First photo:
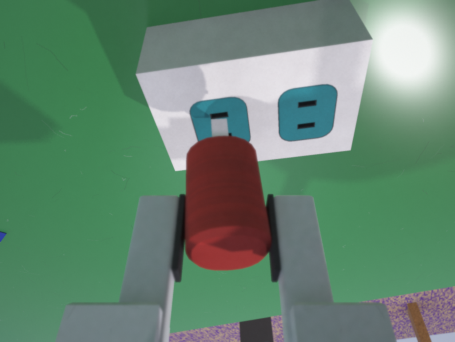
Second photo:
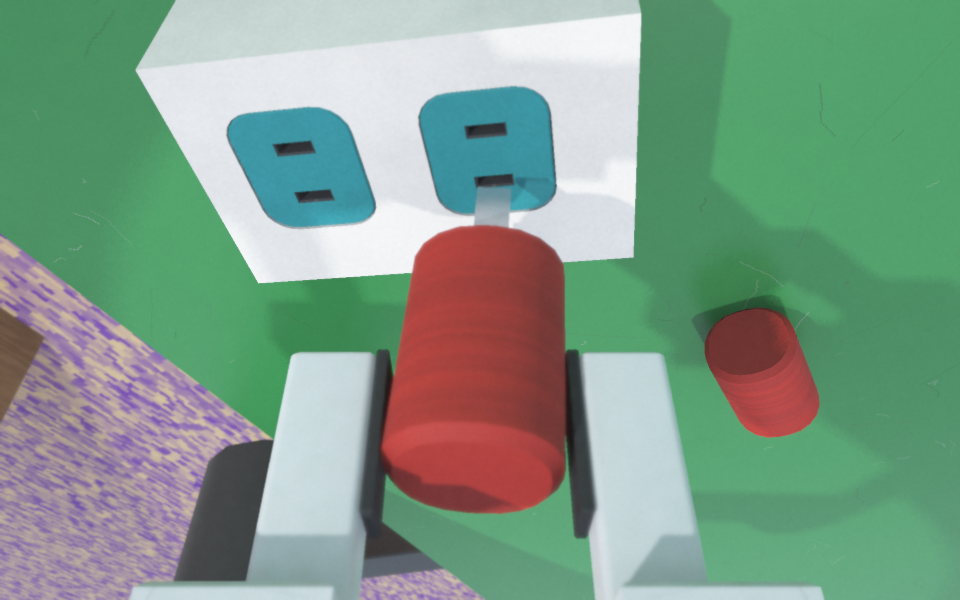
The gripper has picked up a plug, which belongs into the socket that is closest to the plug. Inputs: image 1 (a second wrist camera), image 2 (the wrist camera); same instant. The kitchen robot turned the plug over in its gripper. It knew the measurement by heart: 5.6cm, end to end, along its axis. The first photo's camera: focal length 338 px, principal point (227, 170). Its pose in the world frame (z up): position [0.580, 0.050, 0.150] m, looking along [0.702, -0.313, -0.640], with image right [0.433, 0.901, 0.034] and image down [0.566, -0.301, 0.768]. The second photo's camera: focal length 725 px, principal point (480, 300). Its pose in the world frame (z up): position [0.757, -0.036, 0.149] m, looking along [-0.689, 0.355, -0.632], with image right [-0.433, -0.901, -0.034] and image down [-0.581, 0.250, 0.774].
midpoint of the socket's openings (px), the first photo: (221, 126)
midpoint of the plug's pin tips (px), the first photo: (219, 131)
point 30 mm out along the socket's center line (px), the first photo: (223, 178)
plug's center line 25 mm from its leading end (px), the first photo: (222, 177)
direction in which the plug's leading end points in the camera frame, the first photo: [-0.07, -0.76, 0.64]
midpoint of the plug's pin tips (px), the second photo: (494, 213)
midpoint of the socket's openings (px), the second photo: (490, 156)
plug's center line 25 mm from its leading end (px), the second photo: (485, 314)
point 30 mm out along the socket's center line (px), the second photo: (485, 270)
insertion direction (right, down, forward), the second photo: [0.03, -0.77, 0.63]
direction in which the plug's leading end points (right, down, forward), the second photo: [0.07, -0.77, 0.63]
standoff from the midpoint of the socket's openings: 9.7 mm
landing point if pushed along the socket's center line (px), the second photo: (495, 180)
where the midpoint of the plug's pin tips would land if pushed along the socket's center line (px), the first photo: (218, 115)

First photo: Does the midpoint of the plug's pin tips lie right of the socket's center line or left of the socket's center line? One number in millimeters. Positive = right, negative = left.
-1.0

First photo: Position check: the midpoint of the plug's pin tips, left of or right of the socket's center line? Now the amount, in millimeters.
1.0 mm left

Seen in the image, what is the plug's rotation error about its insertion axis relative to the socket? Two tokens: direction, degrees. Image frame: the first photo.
clockwise 8

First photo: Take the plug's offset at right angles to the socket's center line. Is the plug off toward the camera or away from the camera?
toward the camera

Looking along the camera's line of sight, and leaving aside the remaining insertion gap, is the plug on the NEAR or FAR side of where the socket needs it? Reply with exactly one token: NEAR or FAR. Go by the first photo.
NEAR

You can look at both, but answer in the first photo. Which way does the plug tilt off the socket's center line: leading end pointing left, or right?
left

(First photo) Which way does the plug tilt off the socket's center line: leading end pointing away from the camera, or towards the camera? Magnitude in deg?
0°
